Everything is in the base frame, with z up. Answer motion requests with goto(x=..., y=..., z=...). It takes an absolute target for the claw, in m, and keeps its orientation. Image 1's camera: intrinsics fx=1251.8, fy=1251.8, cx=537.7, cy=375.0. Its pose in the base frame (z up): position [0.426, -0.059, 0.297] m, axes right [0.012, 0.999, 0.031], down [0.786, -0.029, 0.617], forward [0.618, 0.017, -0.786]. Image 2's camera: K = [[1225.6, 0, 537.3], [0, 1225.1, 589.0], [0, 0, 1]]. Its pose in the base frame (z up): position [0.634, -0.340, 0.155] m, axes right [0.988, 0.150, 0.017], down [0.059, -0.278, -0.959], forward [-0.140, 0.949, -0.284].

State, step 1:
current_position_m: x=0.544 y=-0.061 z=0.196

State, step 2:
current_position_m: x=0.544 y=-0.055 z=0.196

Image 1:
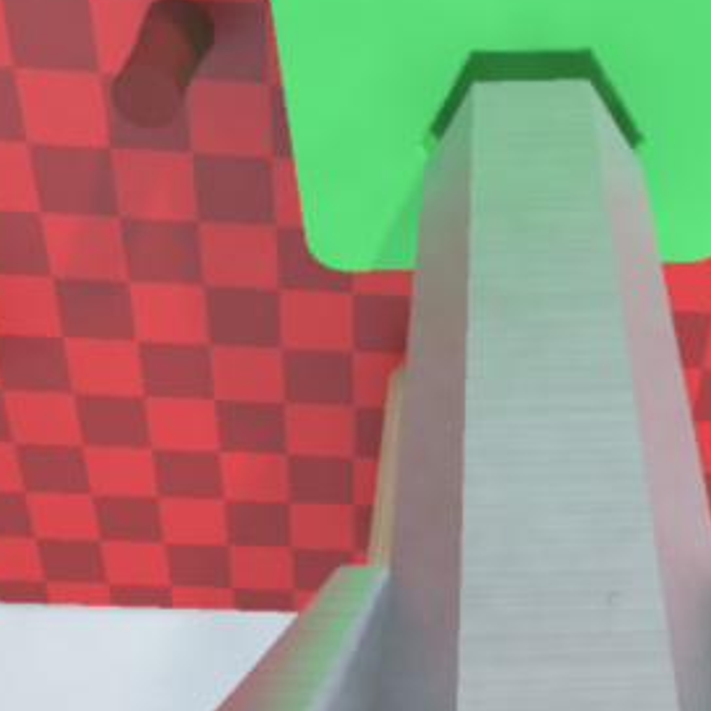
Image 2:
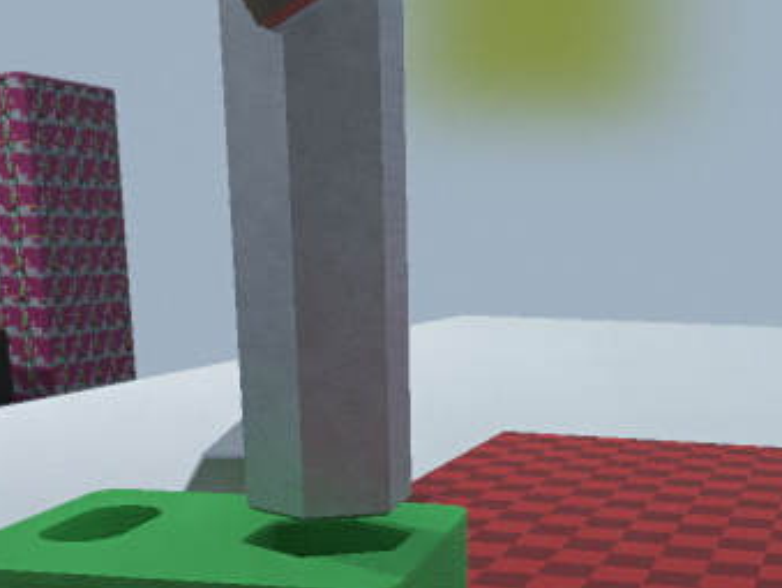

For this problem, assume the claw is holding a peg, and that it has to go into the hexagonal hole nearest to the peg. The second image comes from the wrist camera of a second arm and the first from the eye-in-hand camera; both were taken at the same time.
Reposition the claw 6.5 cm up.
goto(x=0.544, y=-0.055, z=0.261)

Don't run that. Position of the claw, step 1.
x=0.544 y=-0.061 z=0.196

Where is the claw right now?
x=0.544 y=-0.055 z=0.196
